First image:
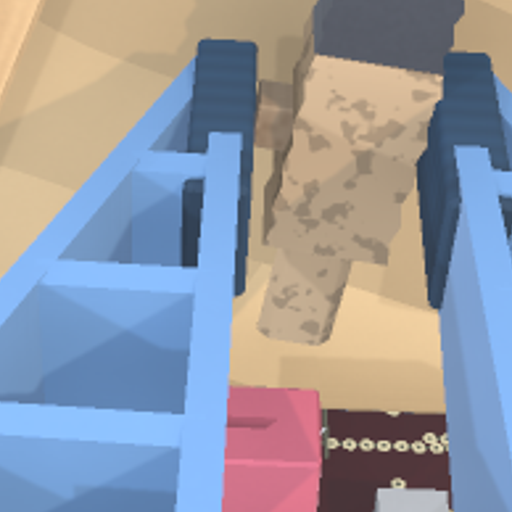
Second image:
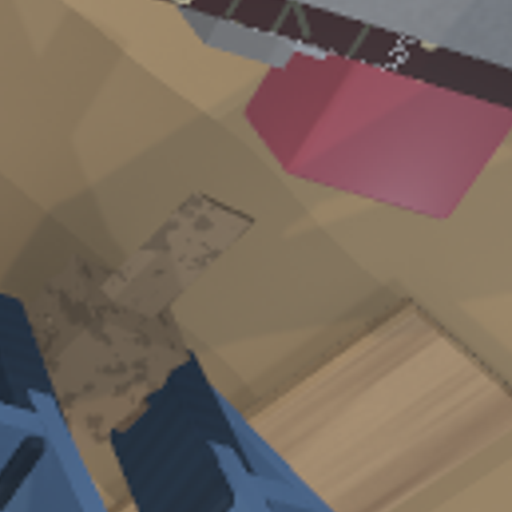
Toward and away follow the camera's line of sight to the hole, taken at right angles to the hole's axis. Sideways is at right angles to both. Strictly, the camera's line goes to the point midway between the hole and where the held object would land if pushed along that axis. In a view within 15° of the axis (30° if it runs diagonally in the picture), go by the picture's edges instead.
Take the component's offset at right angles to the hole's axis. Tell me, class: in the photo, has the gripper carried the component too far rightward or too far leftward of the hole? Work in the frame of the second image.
It has carried it too far leftward.
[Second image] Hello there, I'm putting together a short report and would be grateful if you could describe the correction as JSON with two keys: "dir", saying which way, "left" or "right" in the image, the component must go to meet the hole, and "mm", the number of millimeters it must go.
{"dir": "right", "mm": 6.2}
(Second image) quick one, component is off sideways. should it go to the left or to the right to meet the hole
to the right
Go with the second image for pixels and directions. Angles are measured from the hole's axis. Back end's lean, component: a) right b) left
b
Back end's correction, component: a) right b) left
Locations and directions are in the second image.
a
